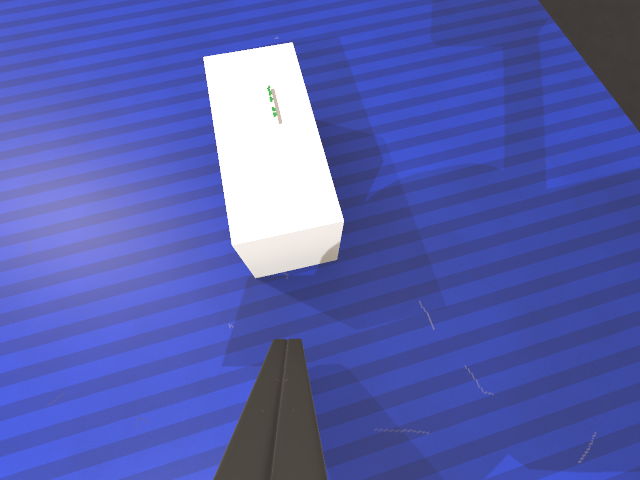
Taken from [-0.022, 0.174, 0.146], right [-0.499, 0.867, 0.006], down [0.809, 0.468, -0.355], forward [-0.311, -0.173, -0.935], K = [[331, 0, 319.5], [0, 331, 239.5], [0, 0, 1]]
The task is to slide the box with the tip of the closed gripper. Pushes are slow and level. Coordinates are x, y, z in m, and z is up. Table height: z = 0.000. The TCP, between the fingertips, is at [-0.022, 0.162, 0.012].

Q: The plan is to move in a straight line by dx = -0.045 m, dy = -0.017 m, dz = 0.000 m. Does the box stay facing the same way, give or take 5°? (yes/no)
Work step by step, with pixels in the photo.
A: The push goes from [288, 350] to [310, 235].
In the photo, it goes mostly up.
The center of mass is at [273, 163]. Projected to the push's height, it's at [276, 175].
The push's line passes right of the center of mass.
Pushing up, right of the center of mass, turns it counterclockwise.
Answer: no
